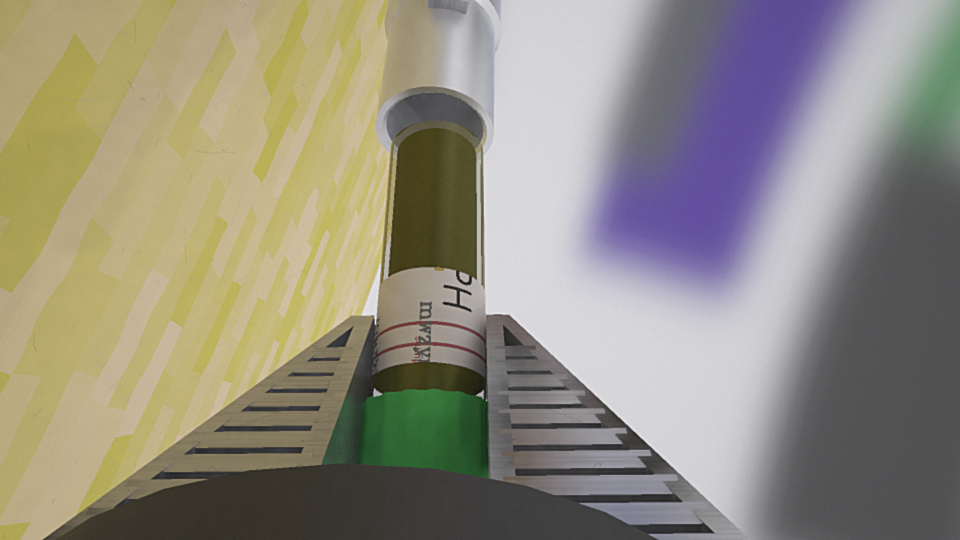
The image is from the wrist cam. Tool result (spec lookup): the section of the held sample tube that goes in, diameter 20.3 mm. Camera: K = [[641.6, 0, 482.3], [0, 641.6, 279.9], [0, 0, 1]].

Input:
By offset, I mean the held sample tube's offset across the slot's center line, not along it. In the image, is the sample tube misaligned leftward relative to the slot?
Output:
No

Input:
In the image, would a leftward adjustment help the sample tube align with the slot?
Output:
Yes

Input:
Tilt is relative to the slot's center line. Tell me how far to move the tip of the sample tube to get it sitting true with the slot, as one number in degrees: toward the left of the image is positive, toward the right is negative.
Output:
-2°

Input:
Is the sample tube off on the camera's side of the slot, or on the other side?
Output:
the camera's side

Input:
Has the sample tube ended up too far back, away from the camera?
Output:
No

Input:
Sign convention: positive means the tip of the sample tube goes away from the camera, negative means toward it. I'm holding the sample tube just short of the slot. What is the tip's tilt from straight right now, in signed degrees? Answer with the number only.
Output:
-2

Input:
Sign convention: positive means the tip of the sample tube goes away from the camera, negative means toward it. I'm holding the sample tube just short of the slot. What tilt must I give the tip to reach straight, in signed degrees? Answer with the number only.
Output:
2
